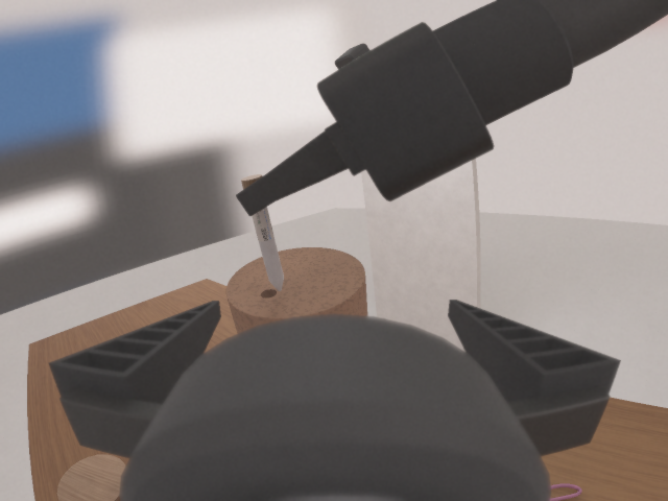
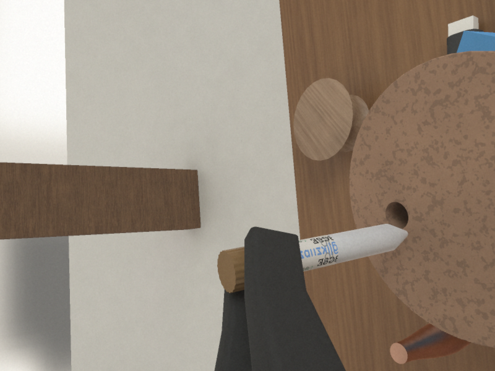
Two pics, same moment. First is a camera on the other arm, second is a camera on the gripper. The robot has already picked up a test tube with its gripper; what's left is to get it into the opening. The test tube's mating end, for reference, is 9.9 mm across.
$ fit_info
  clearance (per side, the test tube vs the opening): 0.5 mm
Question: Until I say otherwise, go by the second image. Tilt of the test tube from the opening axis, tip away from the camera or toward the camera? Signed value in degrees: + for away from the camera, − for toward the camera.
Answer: -1
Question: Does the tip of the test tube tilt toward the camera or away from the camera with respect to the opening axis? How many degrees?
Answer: Toward, 1°
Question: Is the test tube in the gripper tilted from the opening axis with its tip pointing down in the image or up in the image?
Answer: Down
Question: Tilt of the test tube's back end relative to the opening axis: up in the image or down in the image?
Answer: Up
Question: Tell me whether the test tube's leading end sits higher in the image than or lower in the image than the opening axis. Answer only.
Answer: Lower
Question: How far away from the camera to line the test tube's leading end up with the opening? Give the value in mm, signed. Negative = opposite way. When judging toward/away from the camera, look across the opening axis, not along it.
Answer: 3.4
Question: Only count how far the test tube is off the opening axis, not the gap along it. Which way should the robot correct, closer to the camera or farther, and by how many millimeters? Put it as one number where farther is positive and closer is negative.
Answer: +3.4 mm
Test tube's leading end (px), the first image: [279, 290]
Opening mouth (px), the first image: [268, 293]
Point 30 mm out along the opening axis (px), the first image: [260, 252]
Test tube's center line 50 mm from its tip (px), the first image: [261, 217]
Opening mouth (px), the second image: [396, 215]
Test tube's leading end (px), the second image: [405, 233]
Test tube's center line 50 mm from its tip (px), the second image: [295, 256]
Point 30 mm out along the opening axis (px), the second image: [339, 231]
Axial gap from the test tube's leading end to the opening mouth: 2.6 mm
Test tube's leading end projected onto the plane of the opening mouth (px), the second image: [409, 232]
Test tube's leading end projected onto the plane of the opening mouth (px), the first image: [280, 293]
